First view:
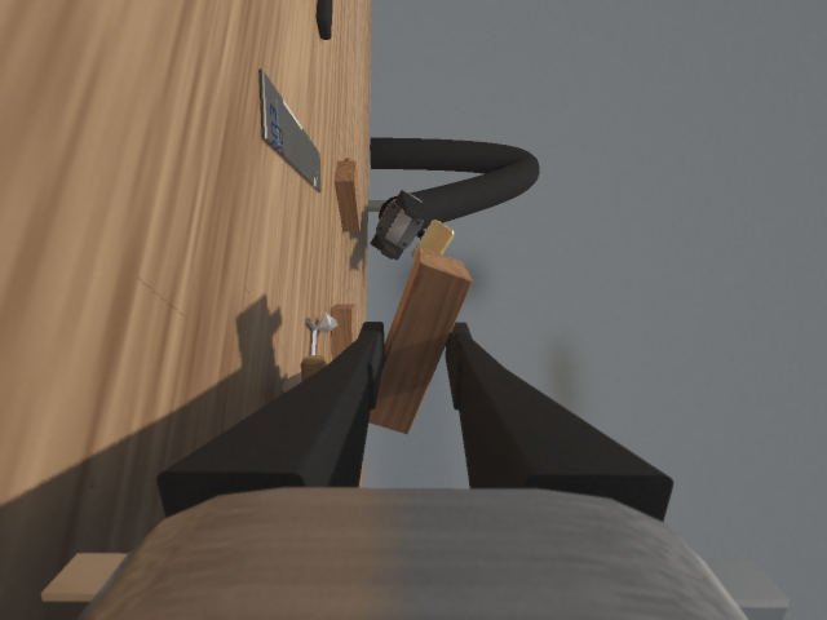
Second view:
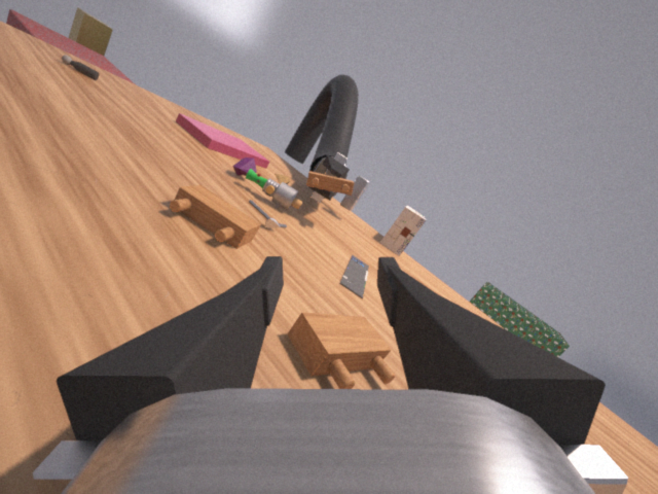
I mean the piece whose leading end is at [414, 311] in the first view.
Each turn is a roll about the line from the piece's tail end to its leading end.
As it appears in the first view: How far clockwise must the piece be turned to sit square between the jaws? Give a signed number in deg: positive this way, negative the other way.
-19

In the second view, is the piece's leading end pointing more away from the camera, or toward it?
Toward
